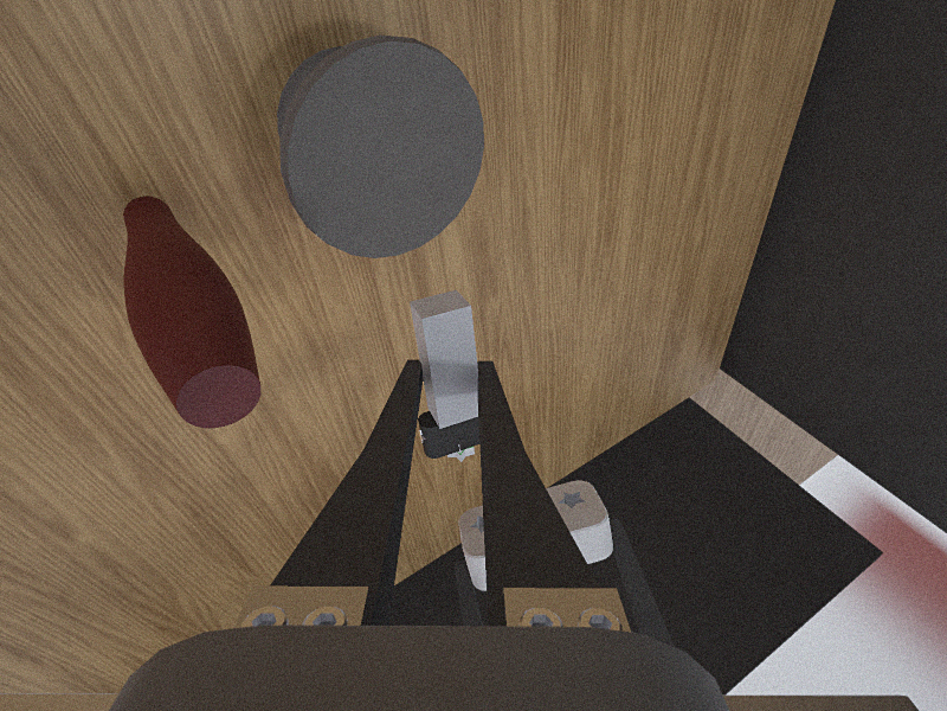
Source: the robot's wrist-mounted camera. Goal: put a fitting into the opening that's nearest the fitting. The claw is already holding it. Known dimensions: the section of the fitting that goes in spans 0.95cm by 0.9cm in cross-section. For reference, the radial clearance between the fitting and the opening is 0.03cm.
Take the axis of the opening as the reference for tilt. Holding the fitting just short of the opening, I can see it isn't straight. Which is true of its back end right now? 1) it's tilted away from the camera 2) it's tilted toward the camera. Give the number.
2

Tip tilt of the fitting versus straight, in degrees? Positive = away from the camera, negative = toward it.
+10°

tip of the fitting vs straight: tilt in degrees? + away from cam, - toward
+10°

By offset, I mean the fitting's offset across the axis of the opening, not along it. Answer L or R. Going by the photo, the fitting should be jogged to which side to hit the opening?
R

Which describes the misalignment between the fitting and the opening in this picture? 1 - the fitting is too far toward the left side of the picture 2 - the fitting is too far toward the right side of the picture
1

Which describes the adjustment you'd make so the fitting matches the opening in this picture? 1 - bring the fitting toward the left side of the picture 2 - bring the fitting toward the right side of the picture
2

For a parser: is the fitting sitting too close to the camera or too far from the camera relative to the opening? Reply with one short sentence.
It is too close to the camera.

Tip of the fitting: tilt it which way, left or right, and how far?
6° to the right

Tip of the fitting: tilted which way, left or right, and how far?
6° to the left

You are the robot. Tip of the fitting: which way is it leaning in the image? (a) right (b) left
b

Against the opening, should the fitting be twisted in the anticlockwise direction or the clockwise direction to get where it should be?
clockwise

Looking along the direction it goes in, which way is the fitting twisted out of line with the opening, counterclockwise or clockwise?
It's twisted 13° counterclockwise out of line.
